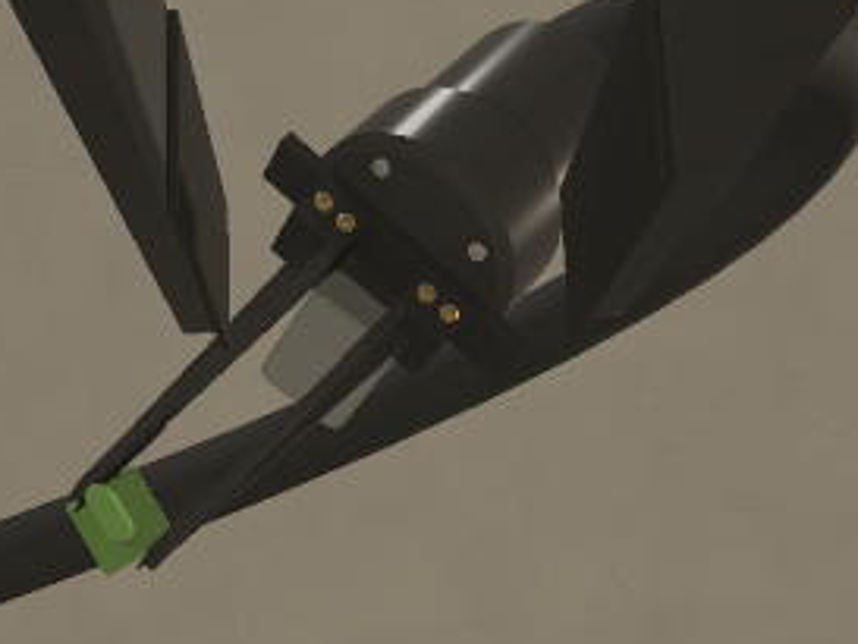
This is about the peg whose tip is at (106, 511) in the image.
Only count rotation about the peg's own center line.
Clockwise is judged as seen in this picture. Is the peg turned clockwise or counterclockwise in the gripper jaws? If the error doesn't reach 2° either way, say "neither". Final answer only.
clockwise
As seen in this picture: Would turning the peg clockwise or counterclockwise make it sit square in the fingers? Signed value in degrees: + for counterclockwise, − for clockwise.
17
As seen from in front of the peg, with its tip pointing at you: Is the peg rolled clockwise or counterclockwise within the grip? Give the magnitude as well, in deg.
17° clockwise
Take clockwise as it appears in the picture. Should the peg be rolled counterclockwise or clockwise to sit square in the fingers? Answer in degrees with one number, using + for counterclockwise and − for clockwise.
17
